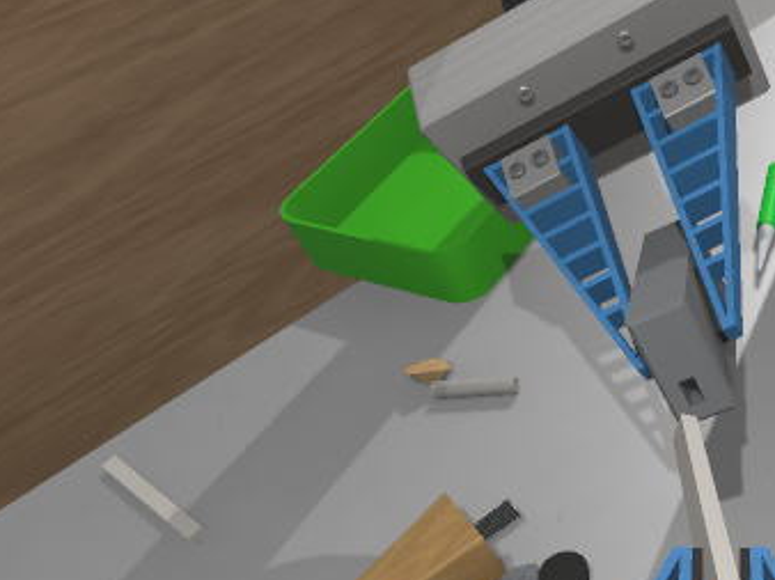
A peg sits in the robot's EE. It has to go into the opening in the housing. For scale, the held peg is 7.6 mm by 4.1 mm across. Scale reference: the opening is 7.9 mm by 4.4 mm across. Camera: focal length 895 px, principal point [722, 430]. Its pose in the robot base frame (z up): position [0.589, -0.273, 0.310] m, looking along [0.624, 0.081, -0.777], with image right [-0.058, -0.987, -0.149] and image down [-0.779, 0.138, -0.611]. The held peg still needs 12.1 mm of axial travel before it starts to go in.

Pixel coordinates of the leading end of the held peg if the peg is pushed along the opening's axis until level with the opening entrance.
[686, 405]
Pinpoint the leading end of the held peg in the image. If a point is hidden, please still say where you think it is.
[684, 428]
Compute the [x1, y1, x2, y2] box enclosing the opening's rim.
[677, 377, 706, 408]
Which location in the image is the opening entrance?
[691, 392]
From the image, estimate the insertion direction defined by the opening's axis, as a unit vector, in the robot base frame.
[0.93, 0.00, -0.36]
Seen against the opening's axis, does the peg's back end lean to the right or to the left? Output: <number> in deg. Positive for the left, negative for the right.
-7
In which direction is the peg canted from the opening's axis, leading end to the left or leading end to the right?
left
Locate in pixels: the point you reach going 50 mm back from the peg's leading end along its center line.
[709, 537]
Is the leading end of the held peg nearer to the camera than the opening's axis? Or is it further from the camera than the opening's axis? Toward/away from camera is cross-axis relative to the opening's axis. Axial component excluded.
further
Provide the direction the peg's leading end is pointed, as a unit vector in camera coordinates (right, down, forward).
[-0.14, -0.43, 0.89]
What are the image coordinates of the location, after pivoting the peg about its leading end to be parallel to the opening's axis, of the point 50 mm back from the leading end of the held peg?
[675, 554]
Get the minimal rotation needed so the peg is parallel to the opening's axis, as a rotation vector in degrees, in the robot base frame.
[-3, -3, -8]
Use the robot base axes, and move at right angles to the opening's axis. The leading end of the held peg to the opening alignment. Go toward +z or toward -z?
+z
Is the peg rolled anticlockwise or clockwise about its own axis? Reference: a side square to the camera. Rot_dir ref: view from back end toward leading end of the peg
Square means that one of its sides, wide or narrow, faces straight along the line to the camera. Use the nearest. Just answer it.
clockwise
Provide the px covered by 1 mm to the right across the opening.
3.9
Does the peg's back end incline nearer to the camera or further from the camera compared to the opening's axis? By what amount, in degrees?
nearer, 5 degrees
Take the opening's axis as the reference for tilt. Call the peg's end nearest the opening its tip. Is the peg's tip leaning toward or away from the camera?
It's leaning away from the camera.
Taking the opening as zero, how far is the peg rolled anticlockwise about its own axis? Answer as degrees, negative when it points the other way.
-39
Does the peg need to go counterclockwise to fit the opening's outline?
Yes
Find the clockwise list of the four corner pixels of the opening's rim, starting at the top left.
[677, 383], [693, 377], [706, 402], [690, 408]
